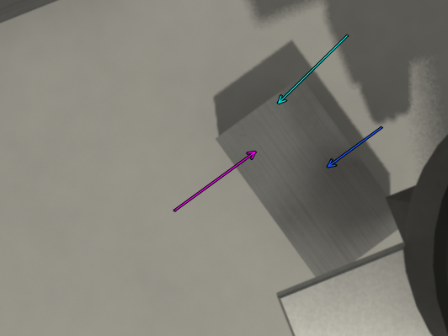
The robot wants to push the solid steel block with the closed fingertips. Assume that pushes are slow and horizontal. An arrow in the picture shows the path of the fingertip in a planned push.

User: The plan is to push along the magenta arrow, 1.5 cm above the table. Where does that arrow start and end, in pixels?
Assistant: From (174, 210) to (254, 152)

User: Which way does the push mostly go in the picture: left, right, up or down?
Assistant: right

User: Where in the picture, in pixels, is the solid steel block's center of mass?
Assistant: (307, 179)

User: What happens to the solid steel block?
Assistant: It slides, and turns clockwise by about 20° (seen from above).
